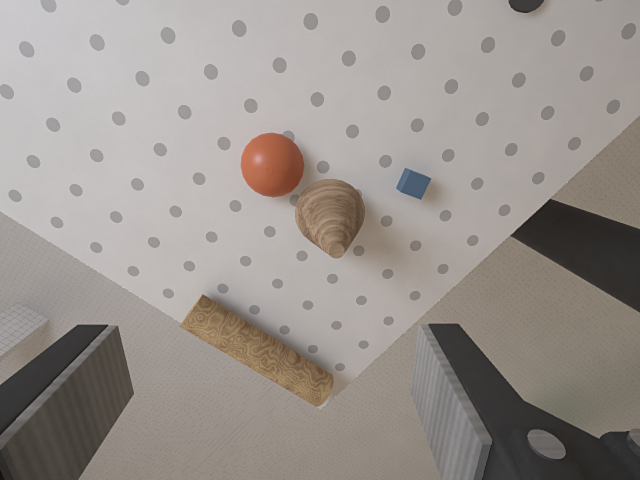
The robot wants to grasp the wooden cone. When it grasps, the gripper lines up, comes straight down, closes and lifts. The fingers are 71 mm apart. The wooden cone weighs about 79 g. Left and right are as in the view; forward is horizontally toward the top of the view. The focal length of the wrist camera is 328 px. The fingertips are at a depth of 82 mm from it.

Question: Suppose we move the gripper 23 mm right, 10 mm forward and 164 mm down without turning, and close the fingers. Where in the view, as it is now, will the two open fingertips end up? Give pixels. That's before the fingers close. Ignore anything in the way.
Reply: [280, 187] and [380, 187]

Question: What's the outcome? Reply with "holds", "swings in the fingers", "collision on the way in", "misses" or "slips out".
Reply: misses

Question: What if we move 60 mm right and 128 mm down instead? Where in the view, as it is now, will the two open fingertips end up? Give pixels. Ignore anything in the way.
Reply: [335, 215] and [449, 215]

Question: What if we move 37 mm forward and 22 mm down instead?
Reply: [142, 191] and [404, 192]

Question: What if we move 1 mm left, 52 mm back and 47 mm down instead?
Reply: [206, 381] and [368, 380]

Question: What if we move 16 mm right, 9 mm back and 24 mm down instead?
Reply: [222, 332] and [439, 331]

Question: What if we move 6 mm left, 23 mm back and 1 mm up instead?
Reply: [119, 430] and [383, 428]

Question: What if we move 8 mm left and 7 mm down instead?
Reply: [109, 342] and [376, 341]
